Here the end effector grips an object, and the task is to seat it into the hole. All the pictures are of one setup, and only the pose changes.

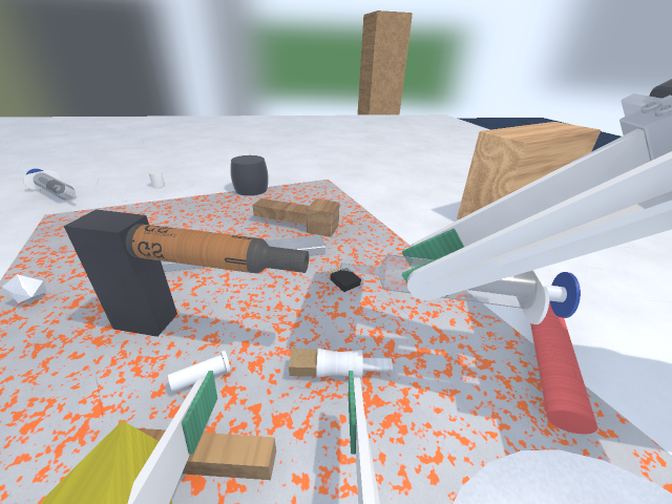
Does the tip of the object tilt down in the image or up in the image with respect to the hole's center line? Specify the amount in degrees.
0°
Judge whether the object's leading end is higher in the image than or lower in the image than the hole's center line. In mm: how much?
0.0 mm
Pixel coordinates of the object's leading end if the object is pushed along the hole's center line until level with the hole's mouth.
(306, 261)
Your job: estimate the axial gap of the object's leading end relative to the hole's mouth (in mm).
17.9 mm

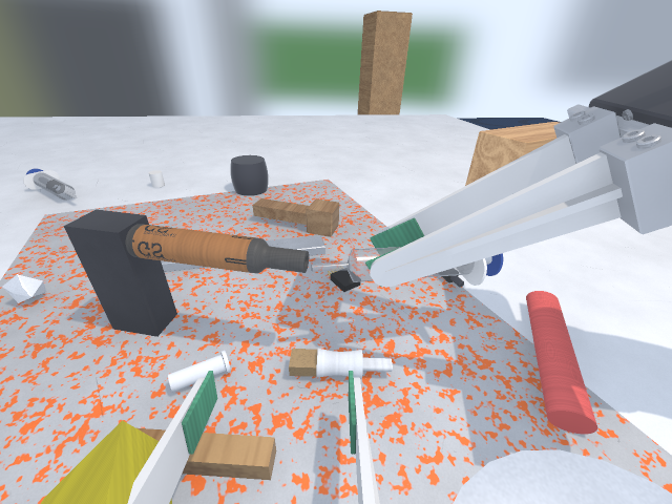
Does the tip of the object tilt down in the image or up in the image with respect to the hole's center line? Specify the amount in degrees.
down, 10°
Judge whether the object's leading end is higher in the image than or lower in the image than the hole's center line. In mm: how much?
lower, 2.8 mm
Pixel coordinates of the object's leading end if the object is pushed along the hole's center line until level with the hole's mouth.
(306, 267)
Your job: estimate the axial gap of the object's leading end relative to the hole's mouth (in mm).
2.8 mm

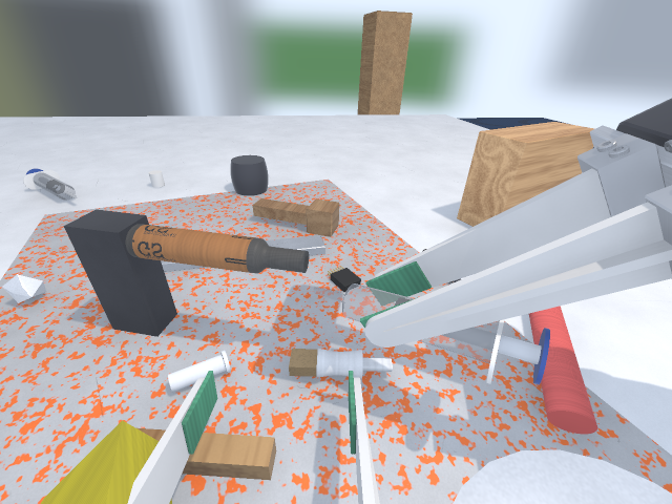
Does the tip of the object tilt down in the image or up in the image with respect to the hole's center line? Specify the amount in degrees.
up, 6°
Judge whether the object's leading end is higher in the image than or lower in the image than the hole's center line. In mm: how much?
lower, 13.9 mm
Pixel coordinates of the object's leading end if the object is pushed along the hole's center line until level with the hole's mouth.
(306, 288)
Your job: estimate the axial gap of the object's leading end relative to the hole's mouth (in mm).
4.5 mm

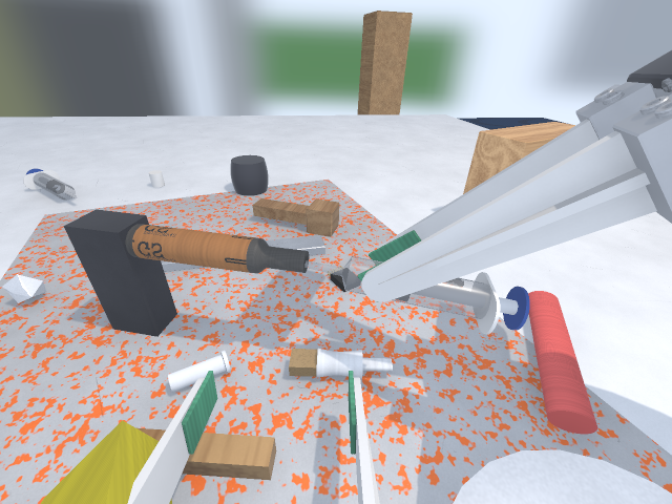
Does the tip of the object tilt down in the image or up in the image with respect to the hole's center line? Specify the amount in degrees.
up, 4°
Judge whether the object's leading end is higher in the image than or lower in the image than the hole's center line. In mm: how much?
lower, 1.1 mm
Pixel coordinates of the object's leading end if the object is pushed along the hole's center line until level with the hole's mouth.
(305, 264)
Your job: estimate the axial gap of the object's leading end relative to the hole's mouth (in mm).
0.3 mm

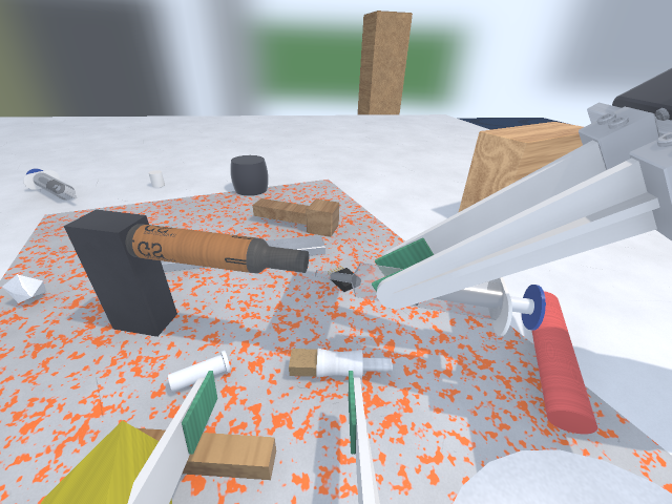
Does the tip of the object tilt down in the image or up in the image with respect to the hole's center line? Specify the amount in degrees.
up, 1°
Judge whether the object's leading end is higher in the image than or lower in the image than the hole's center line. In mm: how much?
lower, 5.1 mm
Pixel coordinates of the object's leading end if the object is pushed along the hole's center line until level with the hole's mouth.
(306, 272)
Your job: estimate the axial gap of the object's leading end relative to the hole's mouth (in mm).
5.1 mm

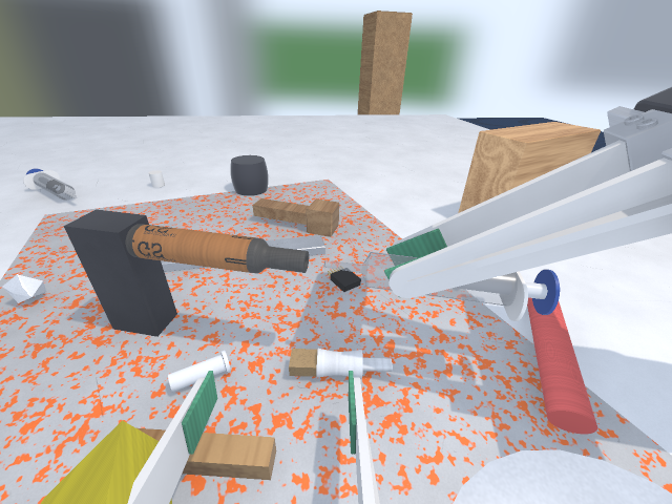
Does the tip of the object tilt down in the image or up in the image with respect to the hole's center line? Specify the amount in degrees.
0°
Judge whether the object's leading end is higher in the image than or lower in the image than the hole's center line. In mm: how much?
higher, 0.2 mm
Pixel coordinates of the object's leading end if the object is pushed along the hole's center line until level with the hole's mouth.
(306, 261)
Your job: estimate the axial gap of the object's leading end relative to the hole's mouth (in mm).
9.6 mm

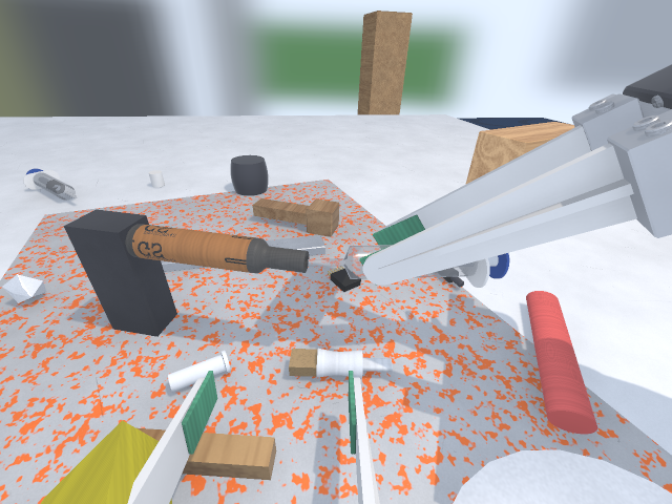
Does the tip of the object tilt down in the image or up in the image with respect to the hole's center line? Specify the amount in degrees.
down, 8°
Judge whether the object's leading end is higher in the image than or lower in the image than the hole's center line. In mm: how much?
lower, 0.4 mm
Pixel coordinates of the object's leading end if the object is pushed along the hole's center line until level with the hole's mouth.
(306, 262)
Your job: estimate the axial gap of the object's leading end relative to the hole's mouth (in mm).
0.7 mm
